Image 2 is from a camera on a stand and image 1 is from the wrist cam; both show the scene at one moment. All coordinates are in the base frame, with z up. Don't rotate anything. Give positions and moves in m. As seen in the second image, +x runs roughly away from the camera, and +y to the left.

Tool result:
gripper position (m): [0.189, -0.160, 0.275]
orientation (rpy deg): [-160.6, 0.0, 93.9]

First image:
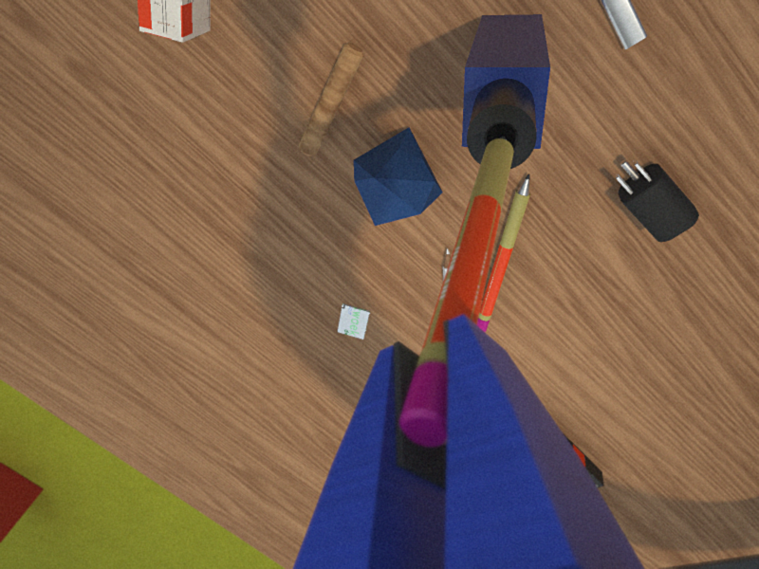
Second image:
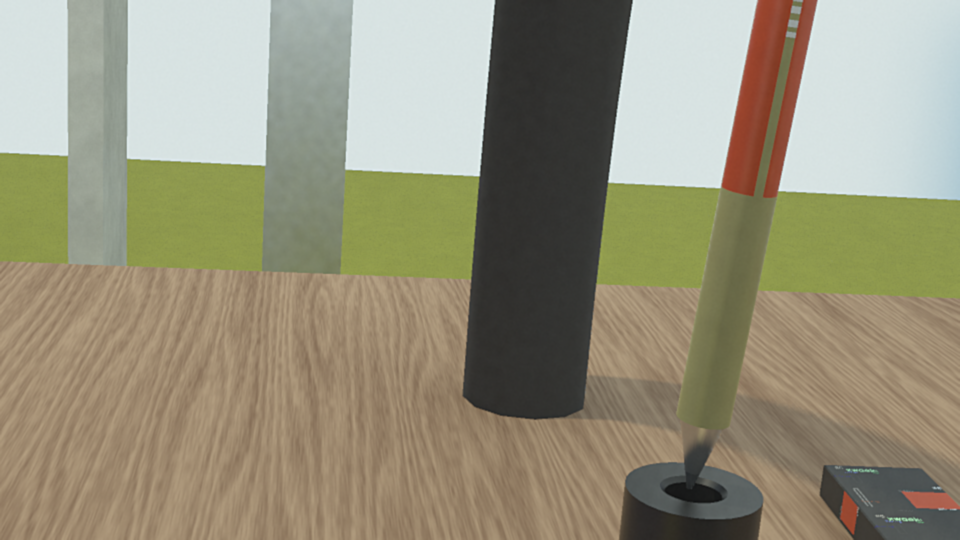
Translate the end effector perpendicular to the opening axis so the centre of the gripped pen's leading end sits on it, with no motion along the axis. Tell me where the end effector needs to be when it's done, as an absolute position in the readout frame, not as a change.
[0.189, -0.161, 0.275]
